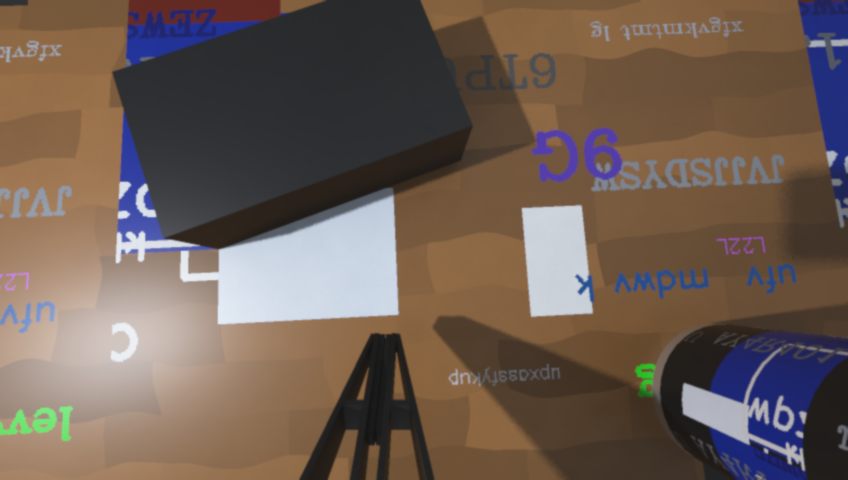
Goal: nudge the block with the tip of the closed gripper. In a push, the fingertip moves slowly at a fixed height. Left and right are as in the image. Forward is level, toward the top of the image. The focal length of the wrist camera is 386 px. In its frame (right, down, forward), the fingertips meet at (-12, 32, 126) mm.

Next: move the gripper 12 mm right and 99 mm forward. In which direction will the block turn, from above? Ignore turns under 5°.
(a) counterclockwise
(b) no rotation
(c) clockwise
a
